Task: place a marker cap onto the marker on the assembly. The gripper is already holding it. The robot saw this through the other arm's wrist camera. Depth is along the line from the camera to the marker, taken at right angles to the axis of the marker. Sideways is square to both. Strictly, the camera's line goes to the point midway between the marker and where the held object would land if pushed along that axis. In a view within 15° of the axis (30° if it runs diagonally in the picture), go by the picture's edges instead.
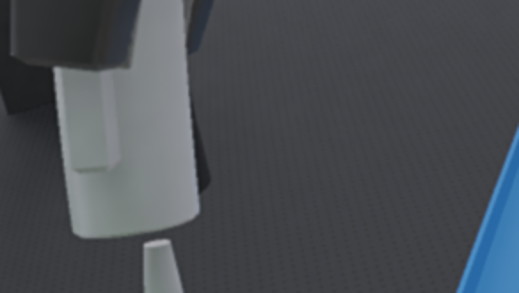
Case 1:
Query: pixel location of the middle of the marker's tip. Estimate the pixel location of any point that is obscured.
(156, 243)
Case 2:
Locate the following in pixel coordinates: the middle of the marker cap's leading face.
(136, 222)
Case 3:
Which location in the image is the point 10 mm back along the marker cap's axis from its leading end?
(124, 115)
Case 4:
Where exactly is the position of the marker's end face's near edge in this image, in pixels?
(157, 246)
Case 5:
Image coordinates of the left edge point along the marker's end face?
(143, 245)
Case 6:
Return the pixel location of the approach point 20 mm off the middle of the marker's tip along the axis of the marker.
(136, 30)
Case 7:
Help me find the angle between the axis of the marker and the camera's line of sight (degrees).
78.6
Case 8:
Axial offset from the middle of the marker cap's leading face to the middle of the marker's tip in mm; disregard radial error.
2.4 mm
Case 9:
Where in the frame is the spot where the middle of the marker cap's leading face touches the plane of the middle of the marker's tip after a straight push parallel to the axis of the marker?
(139, 247)
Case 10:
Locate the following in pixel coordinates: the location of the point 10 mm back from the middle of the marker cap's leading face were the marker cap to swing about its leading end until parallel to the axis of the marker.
(124, 115)
